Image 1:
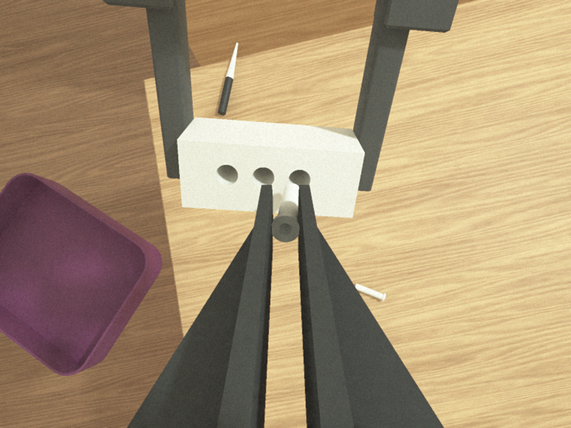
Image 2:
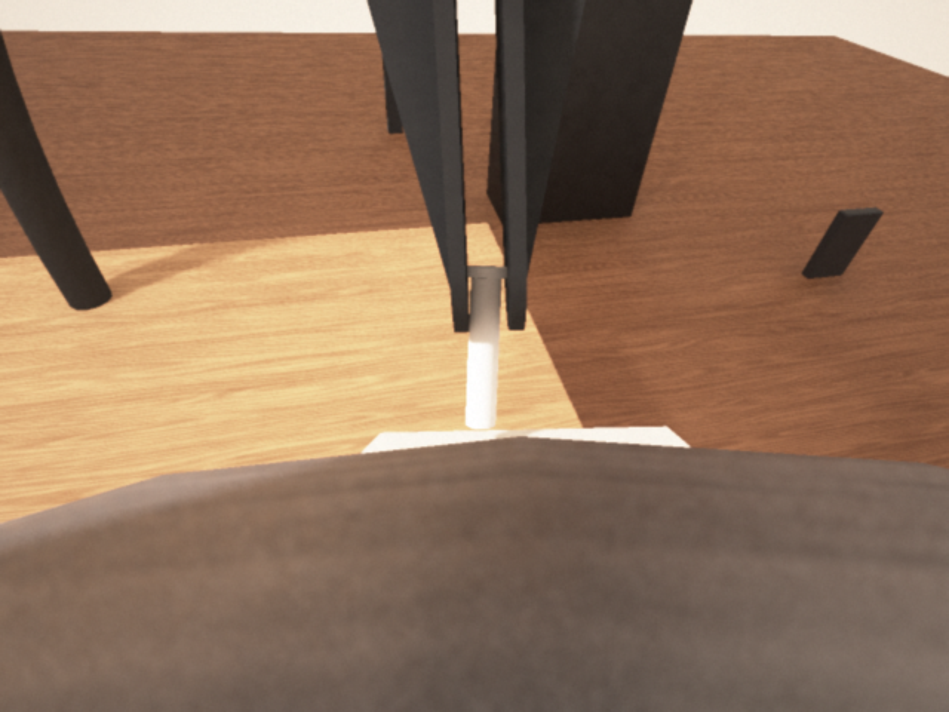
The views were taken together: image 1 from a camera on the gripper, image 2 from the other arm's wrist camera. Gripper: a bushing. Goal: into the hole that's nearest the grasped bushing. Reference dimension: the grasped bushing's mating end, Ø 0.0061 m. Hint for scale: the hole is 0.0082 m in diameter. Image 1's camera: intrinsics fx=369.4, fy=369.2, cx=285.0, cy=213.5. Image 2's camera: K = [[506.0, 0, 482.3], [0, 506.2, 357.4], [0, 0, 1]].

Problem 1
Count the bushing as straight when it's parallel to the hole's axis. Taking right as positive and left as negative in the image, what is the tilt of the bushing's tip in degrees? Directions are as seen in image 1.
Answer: 3.9°
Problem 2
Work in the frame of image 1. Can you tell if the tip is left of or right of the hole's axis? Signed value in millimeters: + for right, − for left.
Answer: -2.9
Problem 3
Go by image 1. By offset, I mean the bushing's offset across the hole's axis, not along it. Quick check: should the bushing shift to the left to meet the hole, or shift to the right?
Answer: It should shift to the right.
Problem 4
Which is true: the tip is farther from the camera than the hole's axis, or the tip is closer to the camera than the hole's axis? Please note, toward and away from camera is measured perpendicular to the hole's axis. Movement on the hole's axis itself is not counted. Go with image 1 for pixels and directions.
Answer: farther
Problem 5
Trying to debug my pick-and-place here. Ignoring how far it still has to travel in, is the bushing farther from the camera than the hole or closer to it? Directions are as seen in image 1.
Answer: Farther
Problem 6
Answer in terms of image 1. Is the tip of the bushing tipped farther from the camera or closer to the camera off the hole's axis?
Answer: farther
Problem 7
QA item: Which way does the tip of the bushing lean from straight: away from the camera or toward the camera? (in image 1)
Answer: The tip leans 7.0° away from the camera.
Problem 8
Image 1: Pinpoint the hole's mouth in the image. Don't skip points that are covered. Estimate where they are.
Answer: (299, 179)
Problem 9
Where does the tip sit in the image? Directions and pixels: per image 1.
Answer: (292, 191)
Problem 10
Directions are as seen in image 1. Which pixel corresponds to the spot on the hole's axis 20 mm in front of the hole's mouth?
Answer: (301, 205)
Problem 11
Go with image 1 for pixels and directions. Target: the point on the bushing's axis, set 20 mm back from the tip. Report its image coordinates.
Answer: (288, 212)
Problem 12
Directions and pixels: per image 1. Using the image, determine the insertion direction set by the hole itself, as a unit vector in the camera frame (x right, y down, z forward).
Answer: [0.00, -0.49, 0.87]
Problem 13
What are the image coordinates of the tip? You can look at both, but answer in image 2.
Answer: (480, 423)
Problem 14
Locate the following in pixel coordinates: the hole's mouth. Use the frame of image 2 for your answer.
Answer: (468, 449)
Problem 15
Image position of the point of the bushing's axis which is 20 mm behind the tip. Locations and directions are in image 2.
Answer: (484, 329)
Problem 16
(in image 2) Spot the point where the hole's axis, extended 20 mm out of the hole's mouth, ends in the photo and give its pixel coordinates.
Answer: (464, 352)
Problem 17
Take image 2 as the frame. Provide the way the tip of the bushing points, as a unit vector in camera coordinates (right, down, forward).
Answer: [-0.04, 0.97, 0.23]
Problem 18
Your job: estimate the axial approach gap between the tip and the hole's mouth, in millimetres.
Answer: 4.6
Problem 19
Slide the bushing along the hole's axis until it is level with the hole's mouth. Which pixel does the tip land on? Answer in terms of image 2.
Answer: (481, 445)
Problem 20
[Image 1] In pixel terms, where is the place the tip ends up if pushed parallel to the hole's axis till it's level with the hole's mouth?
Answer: (291, 186)
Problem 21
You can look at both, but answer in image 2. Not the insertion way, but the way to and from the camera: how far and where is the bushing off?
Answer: 2.5 mm too far from the camera
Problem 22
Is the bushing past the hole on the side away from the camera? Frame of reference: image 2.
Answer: Yes
